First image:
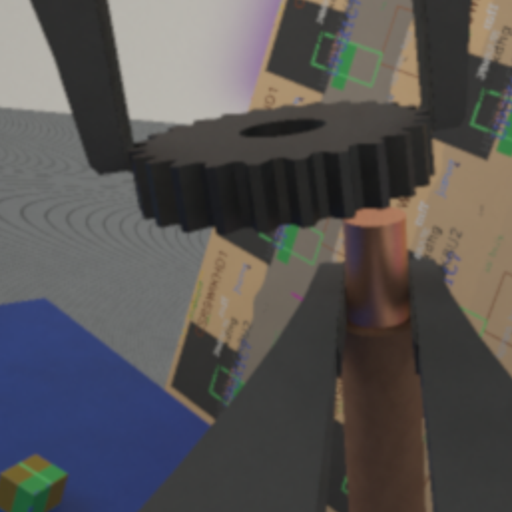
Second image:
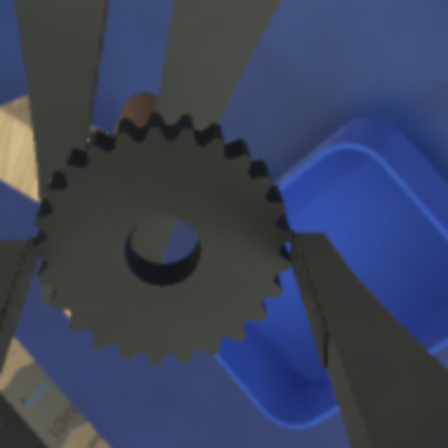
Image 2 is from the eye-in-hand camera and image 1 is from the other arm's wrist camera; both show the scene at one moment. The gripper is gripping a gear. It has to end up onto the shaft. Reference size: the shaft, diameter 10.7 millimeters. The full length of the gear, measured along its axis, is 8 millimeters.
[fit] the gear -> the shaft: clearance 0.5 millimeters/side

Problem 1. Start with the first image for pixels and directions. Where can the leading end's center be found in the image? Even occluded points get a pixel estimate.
[290, 184]

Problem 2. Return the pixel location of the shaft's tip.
[374, 215]

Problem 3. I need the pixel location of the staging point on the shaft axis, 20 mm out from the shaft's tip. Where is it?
[368, 97]

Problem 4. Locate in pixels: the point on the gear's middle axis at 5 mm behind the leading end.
[285, 148]

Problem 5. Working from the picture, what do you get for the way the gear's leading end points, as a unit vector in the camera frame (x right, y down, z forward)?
[0.10, 0.97, 0.24]

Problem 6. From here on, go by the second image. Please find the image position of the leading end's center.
[163, 230]

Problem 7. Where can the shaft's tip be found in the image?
[89, 298]

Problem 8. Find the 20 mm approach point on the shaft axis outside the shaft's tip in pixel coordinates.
[71, 358]

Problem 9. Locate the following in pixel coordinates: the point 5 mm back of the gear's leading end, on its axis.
[162, 243]

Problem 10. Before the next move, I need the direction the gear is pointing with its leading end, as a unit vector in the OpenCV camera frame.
[-0.01, -0.29, 0.96]

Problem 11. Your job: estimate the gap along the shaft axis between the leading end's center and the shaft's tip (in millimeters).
11.6 mm

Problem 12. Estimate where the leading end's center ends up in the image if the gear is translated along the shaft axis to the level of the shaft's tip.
[167, 203]

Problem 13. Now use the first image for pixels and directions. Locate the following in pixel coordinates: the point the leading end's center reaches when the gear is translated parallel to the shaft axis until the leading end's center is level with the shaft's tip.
[295, 263]

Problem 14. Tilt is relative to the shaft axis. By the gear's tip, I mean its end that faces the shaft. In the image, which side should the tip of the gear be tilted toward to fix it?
Left

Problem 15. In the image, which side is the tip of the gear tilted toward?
Right

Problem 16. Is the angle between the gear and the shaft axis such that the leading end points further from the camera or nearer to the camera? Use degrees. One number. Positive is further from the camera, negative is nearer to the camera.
0

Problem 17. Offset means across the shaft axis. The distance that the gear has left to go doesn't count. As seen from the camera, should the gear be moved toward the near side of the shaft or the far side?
far

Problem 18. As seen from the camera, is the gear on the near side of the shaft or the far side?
near
